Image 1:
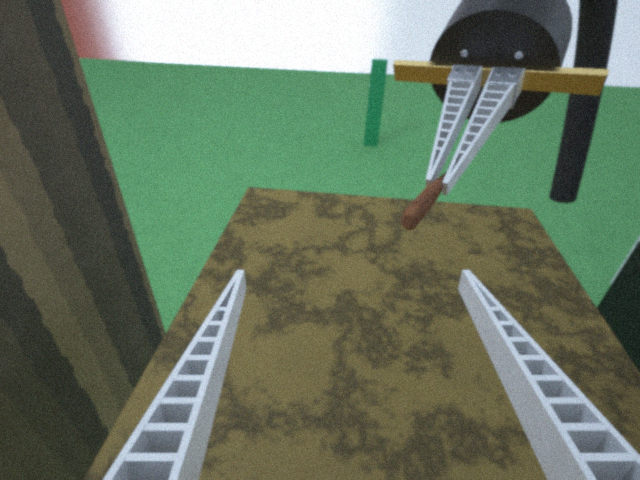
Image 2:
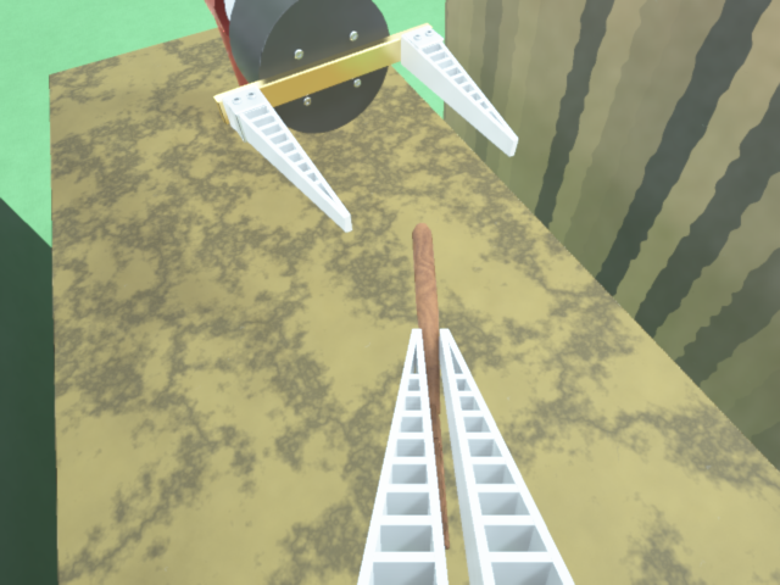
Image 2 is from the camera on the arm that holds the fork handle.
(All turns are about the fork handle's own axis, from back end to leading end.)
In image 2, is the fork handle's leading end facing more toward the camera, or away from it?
away
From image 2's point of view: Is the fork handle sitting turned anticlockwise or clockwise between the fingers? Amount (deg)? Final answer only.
anticlockwise, 10 degrees
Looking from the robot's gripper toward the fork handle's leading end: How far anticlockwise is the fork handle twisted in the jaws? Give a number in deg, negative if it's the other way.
10
